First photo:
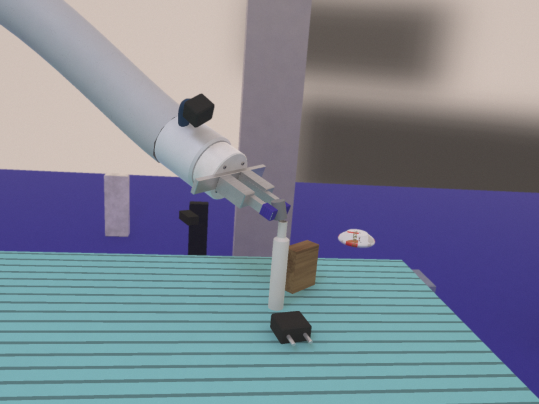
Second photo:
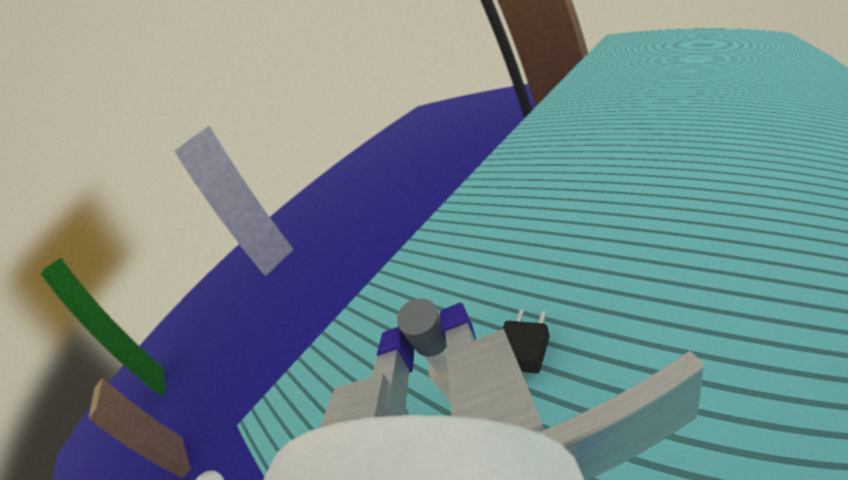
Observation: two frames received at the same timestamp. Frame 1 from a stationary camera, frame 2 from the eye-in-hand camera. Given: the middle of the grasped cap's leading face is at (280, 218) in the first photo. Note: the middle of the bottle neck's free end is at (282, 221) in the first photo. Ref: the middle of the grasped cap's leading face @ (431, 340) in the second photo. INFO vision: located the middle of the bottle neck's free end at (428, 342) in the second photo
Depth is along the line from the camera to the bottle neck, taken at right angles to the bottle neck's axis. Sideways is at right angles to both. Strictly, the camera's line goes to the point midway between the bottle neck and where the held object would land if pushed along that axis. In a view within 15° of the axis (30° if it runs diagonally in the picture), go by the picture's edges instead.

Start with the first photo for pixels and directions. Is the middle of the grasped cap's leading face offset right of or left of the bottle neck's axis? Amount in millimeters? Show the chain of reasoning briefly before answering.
Bottom at (280, 218), bottle neck at (282, 221)
Gap along the axis ≈ 3.5 mm
Pushed straight on, it lands at (280, 221)
Its miss has a component of 2.9 px left
Scale that way ≈ 0.86 px/mm
Offset = 2.9 / 0.86 = 3.4 mm
=> 3.4 mm left
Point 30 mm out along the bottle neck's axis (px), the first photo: (285, 196)
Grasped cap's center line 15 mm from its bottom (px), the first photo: (278, 206)
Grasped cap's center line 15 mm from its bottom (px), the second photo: (421, 323)
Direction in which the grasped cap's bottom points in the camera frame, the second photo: [0.28, 0.68, 0.68]
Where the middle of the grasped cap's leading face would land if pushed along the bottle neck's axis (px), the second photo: (434, 344)
